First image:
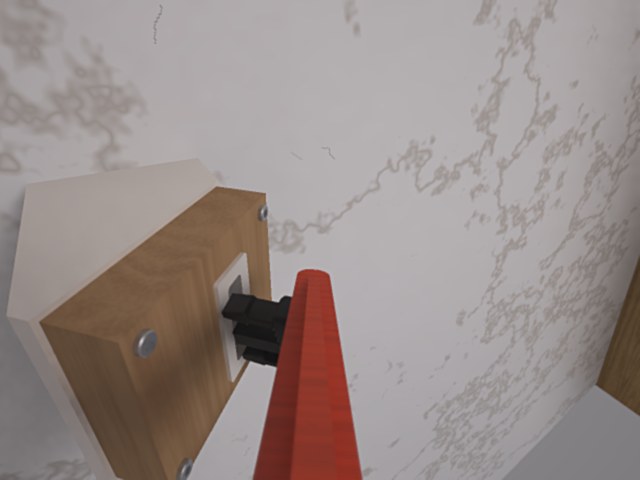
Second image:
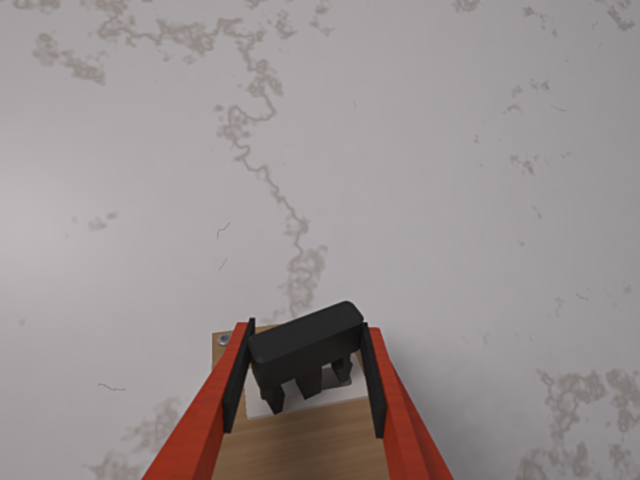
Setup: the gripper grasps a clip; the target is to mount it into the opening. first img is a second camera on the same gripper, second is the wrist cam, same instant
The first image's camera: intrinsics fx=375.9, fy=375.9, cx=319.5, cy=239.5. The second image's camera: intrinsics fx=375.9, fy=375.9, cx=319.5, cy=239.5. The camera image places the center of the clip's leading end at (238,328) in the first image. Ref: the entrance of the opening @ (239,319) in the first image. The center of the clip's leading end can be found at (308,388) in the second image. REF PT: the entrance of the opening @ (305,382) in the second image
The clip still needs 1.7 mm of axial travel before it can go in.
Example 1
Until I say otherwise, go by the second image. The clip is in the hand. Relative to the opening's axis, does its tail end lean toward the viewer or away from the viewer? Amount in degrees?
3° toward

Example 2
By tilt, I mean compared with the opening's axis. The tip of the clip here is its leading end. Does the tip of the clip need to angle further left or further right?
Further left

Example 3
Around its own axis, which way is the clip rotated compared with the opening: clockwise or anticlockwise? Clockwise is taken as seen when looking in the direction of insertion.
Anticlockwise

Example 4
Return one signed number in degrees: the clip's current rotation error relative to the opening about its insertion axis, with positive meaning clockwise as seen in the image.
-14

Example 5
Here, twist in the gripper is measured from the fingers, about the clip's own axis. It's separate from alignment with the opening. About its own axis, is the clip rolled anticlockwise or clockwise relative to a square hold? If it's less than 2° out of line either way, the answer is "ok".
Anticlockwise

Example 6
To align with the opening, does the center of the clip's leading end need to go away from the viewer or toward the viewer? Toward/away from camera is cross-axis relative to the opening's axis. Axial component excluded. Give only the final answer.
Away

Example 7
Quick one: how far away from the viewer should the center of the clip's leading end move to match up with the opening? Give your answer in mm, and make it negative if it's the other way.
4
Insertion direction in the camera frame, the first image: [-0.96, -0.16, 0.22]
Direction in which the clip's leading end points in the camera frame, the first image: [-0.95, -0.14, 0.27]
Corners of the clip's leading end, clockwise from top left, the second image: (265,396), (338,363), (349,380), (274,415)
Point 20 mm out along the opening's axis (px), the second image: (307,345)
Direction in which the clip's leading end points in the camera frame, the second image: [-0.01, 0.80, 0.59]
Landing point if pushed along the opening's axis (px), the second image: (308,390)
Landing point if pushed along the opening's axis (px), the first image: (234,327)
